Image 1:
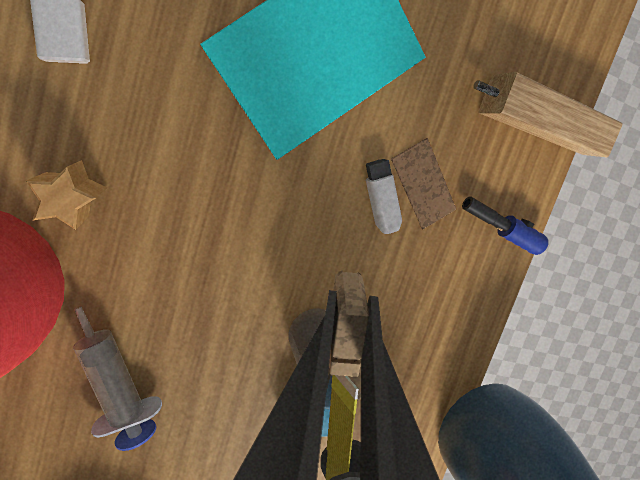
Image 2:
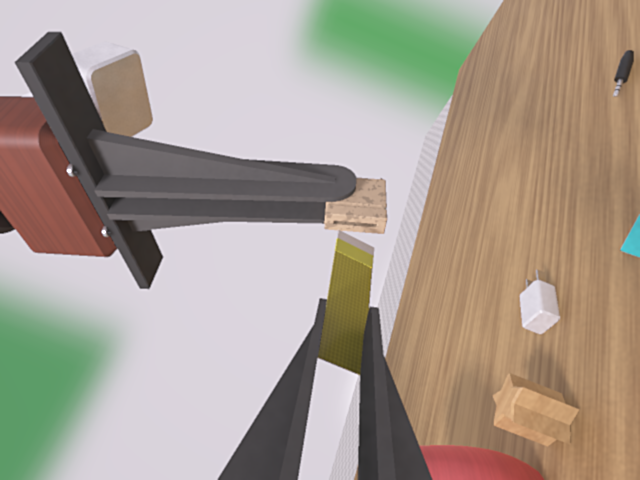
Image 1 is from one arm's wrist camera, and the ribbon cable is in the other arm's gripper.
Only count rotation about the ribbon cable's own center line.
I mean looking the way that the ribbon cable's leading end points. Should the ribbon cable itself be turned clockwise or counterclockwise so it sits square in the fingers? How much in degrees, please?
Counterclockwise, 24 degrees
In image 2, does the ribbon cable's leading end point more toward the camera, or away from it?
Away
